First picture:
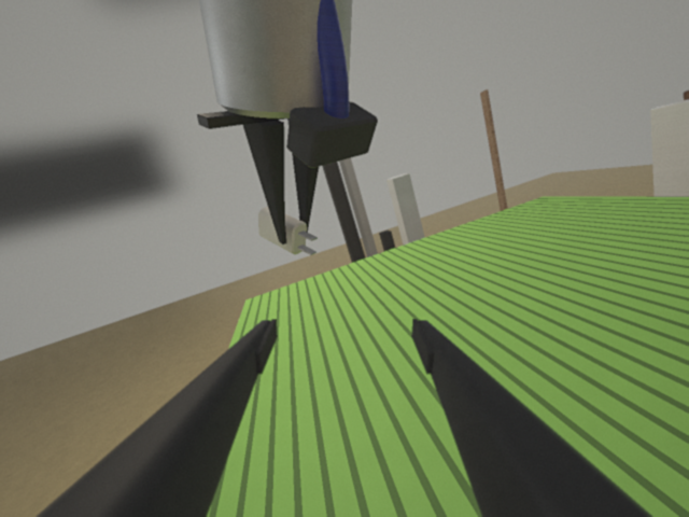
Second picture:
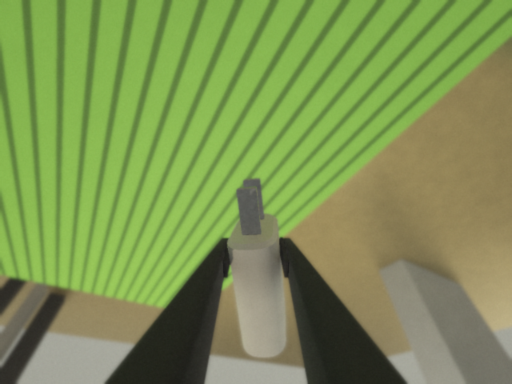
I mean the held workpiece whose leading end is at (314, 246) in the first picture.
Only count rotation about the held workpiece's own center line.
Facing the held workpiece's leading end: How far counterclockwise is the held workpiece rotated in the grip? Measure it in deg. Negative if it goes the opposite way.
-6
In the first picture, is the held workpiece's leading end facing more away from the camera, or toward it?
Toward
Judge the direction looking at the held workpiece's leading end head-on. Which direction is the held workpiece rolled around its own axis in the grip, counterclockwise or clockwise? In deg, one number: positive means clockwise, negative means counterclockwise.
6
